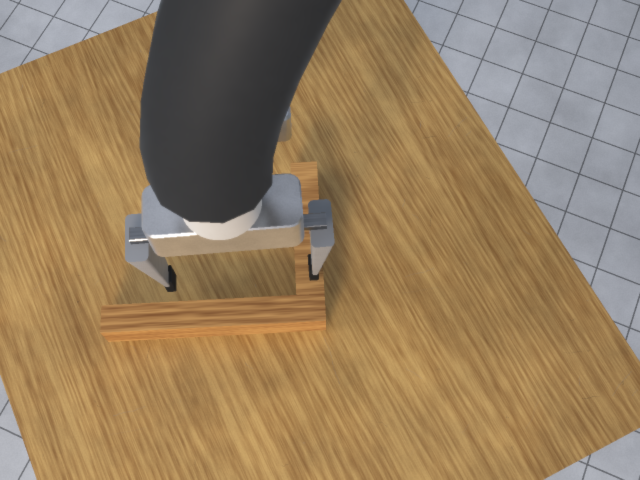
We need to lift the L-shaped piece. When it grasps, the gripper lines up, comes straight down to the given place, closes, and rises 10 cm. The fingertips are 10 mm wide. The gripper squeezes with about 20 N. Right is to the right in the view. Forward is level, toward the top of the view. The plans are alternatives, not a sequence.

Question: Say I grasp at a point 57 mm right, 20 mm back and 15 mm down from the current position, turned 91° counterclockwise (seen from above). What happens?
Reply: A finger hits the L-shaped piece on the way in.

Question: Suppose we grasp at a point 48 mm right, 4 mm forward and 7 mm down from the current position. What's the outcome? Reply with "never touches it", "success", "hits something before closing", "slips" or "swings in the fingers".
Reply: success

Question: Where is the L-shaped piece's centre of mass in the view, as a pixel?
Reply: (253, 282)
